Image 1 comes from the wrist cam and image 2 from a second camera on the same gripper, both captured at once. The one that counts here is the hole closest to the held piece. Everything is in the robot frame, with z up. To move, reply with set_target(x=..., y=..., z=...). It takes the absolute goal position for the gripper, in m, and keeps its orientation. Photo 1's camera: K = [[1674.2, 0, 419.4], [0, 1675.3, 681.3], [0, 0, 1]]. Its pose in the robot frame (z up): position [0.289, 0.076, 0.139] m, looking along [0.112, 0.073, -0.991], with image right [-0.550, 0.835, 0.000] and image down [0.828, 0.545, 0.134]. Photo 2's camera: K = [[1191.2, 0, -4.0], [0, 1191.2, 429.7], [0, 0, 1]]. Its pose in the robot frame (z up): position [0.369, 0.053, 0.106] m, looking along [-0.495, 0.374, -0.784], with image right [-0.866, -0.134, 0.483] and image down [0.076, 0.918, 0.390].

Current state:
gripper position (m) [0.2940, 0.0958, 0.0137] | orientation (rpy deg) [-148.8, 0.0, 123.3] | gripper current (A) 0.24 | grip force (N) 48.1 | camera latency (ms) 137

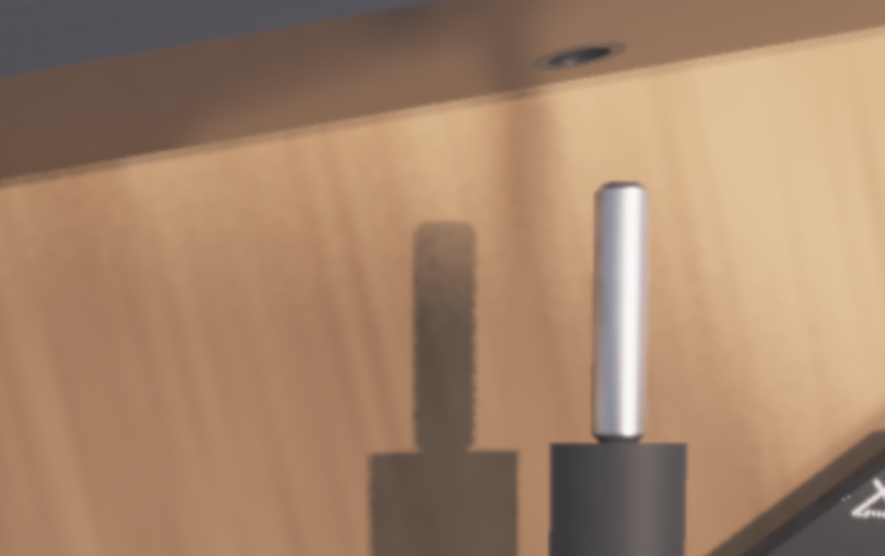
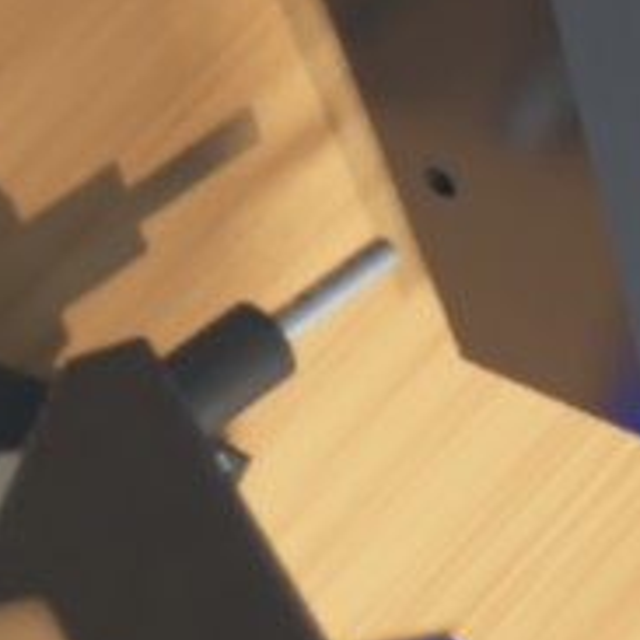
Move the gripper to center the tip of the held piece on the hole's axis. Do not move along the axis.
set_target(x=0.2951, y=0.0946, z=0.0134)
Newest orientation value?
[-148.8, 0.0, 123.3]
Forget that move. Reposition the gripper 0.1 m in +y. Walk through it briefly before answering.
Now at [0.2940, 0.0958, 0.0137]
Move by [0.0000, 0.1000, 0.0000]
x: 0.2940 + 0.0000 = 0.2940
y: 0.0958 + 0.1000 = 0.1958
z: 0.0137 + 0.0000 = 0.0137
So: set_target(x=0.2940, y=0.1958, z=0.0137)
